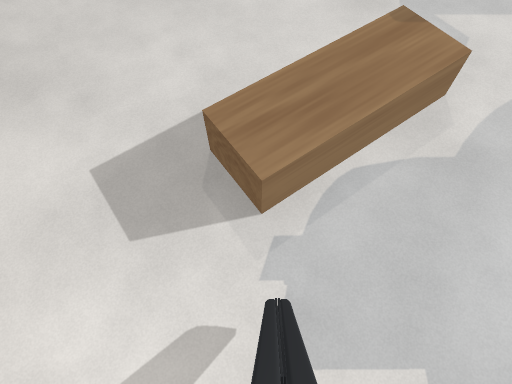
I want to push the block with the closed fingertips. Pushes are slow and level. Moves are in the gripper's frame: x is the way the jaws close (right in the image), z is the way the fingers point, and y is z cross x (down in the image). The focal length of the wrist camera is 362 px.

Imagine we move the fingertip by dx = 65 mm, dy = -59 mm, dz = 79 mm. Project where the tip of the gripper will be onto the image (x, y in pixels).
[420, 71]

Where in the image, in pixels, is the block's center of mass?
[338, 101]

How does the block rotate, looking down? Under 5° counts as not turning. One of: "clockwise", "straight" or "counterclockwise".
counterclockwise
